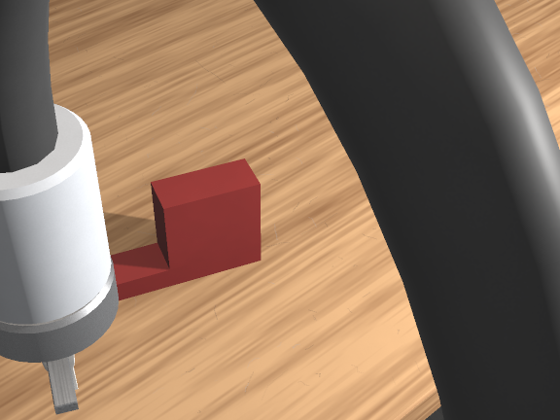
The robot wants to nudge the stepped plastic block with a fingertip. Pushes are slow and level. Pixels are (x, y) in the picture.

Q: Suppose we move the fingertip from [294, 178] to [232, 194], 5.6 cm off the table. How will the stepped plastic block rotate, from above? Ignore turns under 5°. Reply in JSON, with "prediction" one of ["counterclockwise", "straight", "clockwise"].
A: {"prediction": "straight"}
